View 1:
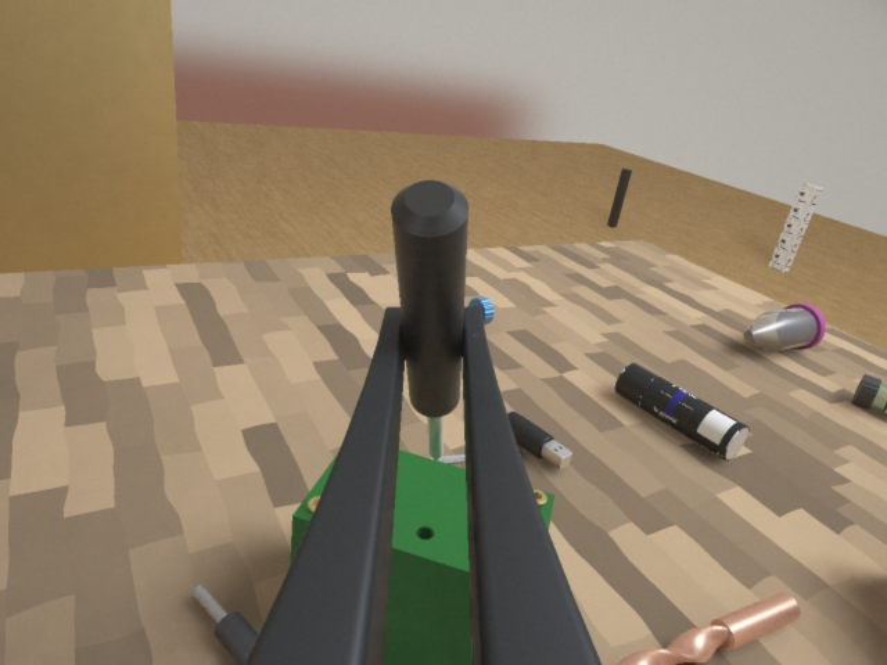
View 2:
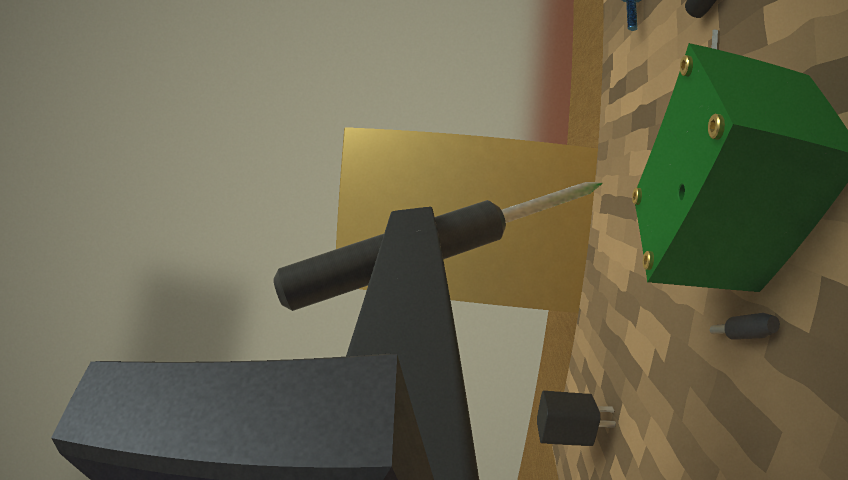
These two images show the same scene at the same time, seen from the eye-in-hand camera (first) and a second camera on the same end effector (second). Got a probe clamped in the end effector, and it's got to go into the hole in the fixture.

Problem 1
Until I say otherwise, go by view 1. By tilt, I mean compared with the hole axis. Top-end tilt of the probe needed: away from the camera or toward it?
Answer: The top end needs tilting 31° away from the camera.

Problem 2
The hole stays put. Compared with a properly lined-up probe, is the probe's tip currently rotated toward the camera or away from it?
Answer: The tip is rotated 31° away from the camera.

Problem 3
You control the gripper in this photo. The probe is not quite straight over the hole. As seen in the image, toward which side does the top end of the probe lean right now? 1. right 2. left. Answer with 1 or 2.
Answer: 2

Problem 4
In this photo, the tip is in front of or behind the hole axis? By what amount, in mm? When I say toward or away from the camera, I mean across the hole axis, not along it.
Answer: 0.4 mm in front

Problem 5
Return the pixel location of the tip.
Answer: [436, 459]

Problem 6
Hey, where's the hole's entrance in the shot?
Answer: [424, 532]

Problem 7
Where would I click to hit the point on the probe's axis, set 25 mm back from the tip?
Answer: [435, 418]

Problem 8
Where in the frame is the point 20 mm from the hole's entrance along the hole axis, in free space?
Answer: [434, 477]

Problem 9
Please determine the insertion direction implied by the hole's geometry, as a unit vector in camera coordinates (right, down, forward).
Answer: [-0.14, 0.89, 0.44]

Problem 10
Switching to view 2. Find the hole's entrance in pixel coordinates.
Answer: [681, 192]

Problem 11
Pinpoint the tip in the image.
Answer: [601, 183]

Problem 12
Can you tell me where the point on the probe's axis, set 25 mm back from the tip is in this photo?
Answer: [531, 207]

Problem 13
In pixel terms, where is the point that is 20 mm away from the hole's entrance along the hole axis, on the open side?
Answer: [621, 184]

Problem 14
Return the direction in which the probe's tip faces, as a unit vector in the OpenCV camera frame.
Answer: [0.93, -0.31, 0.21]

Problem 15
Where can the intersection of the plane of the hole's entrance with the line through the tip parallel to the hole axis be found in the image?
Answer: [681, 193]

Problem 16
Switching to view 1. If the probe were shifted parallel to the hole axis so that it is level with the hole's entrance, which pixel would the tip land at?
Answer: [423, 533]

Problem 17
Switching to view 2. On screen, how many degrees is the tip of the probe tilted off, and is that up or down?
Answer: 20°, up

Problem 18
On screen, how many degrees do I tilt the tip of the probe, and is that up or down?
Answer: 20°, down
